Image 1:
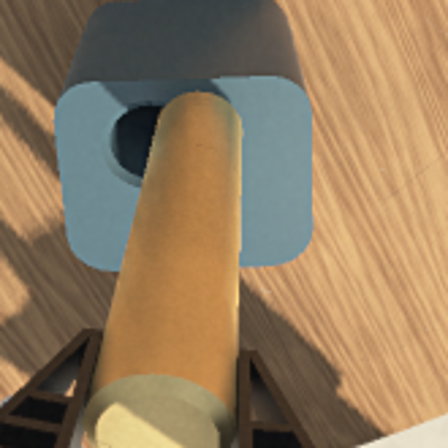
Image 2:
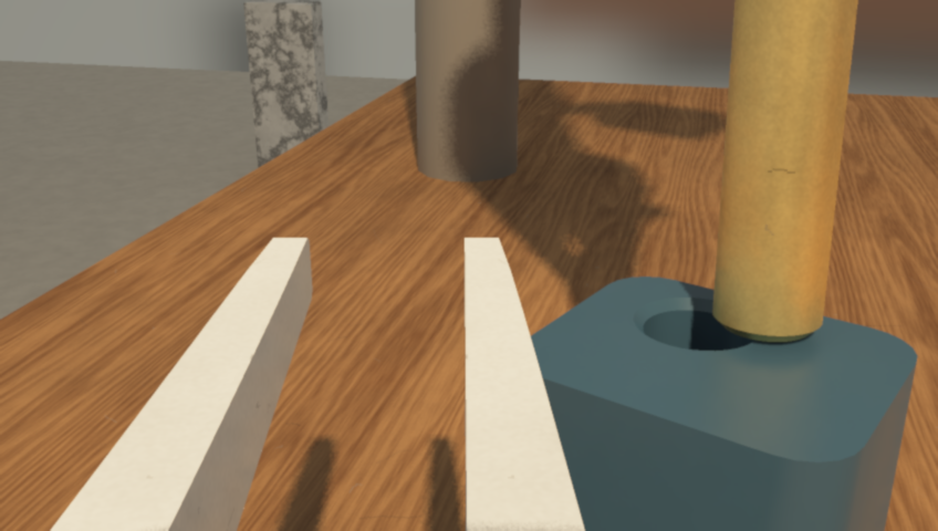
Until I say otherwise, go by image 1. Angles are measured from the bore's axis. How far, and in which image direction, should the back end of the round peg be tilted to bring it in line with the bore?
3° to the right

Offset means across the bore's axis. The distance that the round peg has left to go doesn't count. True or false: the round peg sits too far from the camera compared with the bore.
False

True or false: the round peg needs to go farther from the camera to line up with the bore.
True

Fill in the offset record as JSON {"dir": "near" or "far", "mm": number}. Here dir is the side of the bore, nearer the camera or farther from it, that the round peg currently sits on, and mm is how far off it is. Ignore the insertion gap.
{"dir": "near", "mm": 6}

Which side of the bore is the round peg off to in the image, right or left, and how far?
Right, 11 mm

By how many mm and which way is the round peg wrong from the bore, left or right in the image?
11 mm right

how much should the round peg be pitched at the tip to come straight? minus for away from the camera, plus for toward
+3°

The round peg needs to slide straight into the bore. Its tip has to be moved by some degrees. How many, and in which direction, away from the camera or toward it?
3 degrees, toward the camera.
